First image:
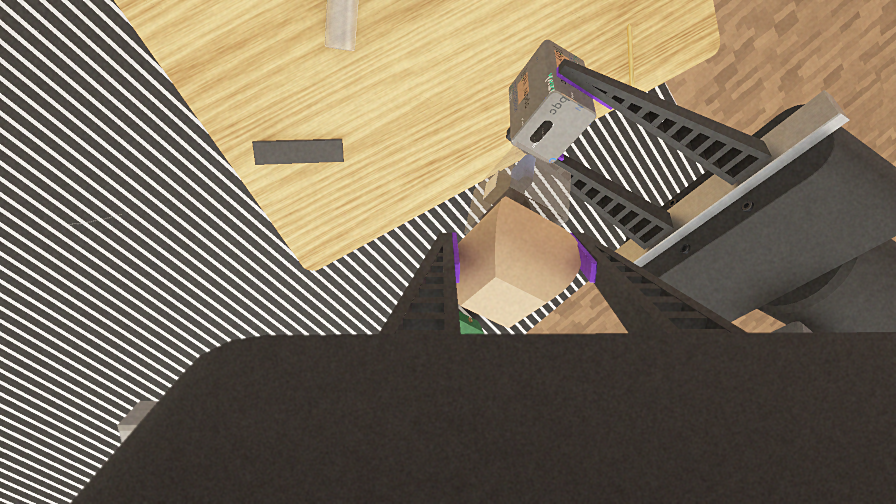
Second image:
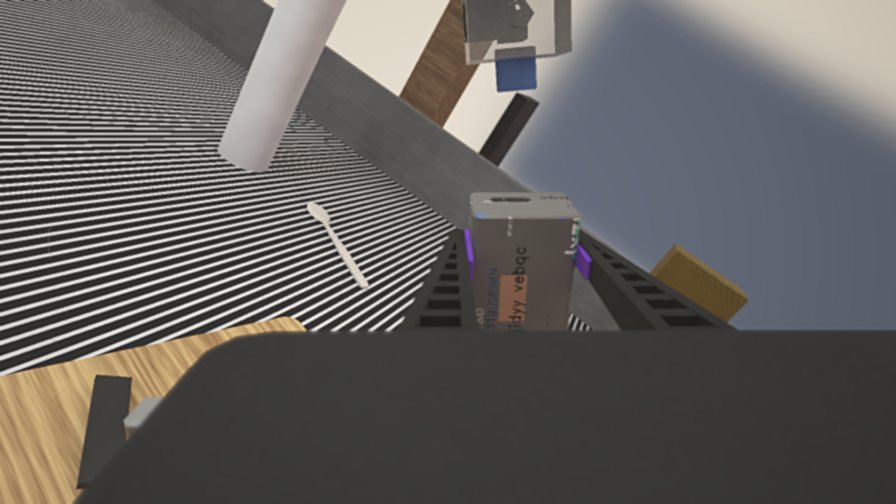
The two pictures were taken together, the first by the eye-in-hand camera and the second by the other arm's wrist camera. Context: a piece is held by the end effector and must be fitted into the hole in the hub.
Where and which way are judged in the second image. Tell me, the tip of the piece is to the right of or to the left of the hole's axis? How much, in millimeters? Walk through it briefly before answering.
Tip at [516, 90], hole at [510, 199]
Gap along the axis ≈ 30.3 mm
Pushed straight in, it lands at [511, 188]
Its miss has a component of 0.4 px to the right
Scale that way ≈ 3.22 px/mm
Offset = 0.4 / 3.22 = 0.1 mm
=> right, 0.1 mm

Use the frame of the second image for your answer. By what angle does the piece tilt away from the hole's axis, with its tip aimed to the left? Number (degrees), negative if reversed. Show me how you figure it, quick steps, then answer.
Tip at [516, 90]
20 mm back along its center line: [513, 18]
If it were straight, that would be at [520, 17]
The difference has a component of 7.2 px to the left
At about 3.52 px/mm, that's 7.2 / 3.52 = 2.0 mm
Its tail end leans asin(2.0 / 20) = 6° that way, so its tip points to the right
=> -6

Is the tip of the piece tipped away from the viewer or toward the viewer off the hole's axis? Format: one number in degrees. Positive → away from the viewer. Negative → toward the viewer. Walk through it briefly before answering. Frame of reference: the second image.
If it were straight, the piece would be seen about 84° from end-on
It's seen about 89° from end-on
Its tail end leans 89 - 84 = 5° away from the viewer, so its tip points toward the viewer
=> -5

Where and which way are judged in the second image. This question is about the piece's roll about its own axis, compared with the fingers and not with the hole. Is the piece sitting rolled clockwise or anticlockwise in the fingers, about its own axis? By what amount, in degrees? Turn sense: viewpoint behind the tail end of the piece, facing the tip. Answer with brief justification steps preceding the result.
Across its tip, its midline runs from [497, 92] to [535, 89]
Square in the fingers, that would run from [501, 92] to [532, 89]
So it's rolled about 28° clockwise
=> clockwise, 28°

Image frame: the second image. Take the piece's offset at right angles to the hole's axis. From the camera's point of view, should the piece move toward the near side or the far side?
Toward the near side.

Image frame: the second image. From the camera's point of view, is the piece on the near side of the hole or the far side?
The far side.
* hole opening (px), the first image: [541, 131]
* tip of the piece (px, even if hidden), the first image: [523, 165]
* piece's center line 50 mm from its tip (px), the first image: [506, 273]
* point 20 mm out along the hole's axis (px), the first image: [544, 163]
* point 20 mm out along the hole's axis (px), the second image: [514, 132]
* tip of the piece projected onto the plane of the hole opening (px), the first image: [520, 116]

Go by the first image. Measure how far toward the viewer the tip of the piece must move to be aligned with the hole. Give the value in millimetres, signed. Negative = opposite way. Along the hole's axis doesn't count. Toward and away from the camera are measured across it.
-9.0

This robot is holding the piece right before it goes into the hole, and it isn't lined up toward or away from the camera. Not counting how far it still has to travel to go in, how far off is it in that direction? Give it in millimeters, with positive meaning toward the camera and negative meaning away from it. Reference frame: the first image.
+9.0 mm

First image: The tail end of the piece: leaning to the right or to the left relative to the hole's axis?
left
